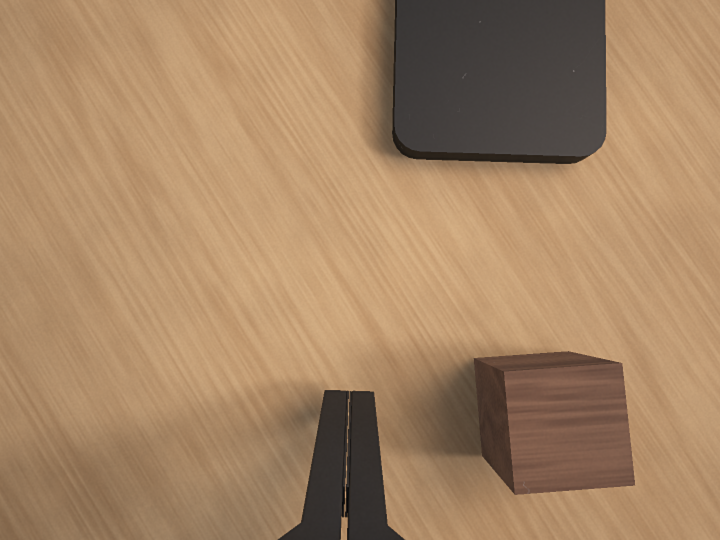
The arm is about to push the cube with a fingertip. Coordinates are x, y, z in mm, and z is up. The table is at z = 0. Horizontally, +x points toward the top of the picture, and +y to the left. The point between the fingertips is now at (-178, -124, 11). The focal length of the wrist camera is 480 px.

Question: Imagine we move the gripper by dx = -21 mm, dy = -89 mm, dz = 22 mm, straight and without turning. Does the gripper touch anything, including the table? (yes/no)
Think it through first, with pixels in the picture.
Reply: Path of the gripper's tip: (348, 404) to (666, 496)
Height above the table: 11 mm to 34 mm
After 40 mm, a finger hits the cube at (499, 428).
Answer: yes

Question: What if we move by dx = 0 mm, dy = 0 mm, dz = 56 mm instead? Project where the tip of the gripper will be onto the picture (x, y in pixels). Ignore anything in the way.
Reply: (346, 460)

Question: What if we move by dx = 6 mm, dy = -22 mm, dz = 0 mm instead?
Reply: (416, 386)

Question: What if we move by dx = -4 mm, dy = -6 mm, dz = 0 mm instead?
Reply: (366, 416)

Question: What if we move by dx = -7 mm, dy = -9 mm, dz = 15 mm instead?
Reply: (378, 439)

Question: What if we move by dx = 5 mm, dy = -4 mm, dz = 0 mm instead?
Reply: (359, 388)
